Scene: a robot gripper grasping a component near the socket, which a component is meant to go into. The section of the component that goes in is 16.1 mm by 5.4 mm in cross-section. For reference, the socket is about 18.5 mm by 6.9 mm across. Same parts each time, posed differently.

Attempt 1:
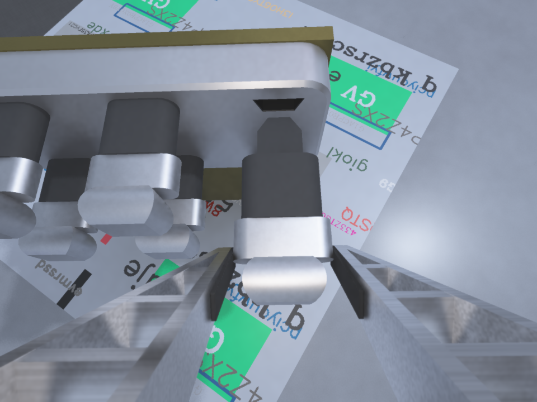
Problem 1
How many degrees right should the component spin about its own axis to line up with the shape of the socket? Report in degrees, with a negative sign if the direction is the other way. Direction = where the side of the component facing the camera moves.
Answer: 0

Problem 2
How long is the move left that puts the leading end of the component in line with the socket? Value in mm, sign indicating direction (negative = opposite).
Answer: 0

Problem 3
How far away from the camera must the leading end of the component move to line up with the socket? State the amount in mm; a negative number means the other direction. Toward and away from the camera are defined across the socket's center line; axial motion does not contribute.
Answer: 0
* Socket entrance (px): [278, 105]
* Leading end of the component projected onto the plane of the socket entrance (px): [278, 105]

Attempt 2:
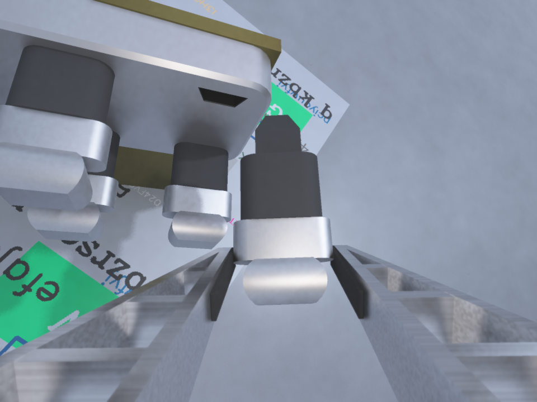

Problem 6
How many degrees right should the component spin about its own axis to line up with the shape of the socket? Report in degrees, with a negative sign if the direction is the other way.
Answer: 22

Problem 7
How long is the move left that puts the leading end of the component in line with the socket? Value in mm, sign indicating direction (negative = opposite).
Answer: 21

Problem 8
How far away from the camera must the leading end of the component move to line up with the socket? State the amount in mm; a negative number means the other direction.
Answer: 5
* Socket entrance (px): [221, 98]
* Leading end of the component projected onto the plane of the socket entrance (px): [276, 92]

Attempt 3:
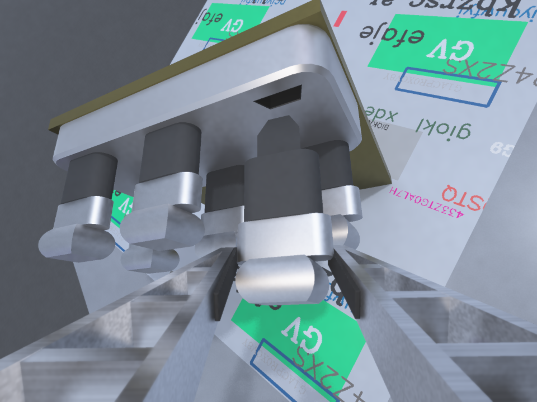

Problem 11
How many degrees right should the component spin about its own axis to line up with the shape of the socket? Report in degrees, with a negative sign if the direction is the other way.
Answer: -6

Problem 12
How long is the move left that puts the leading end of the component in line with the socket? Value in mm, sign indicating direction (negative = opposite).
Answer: -1

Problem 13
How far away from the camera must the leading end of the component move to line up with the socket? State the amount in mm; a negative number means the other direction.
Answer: -5
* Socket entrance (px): [281, 99]
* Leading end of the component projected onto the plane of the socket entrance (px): [279, 107]
